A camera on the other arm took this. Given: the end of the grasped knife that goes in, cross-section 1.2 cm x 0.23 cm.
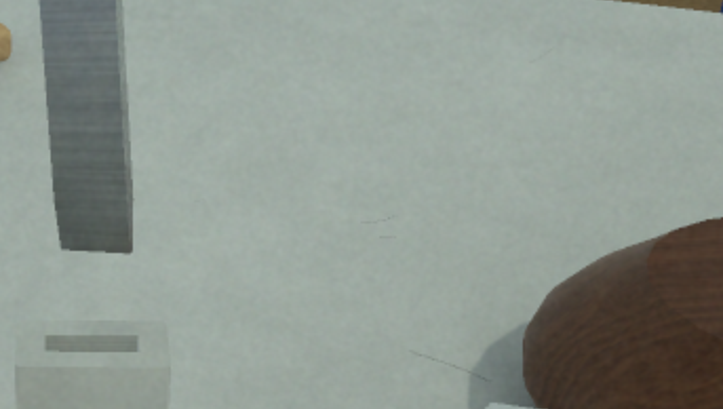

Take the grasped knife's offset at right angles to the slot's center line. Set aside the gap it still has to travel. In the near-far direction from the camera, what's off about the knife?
It's too near the camera.

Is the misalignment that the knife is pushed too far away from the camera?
No

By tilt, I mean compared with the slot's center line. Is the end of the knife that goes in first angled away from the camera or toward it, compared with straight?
toward

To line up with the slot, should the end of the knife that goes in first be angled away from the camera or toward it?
away

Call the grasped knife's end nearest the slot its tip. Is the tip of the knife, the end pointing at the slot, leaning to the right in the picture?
Yes

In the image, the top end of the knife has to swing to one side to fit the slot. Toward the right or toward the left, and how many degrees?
Toward the right, 5°

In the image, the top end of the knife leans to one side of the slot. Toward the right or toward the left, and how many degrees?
Toward the left, 5°
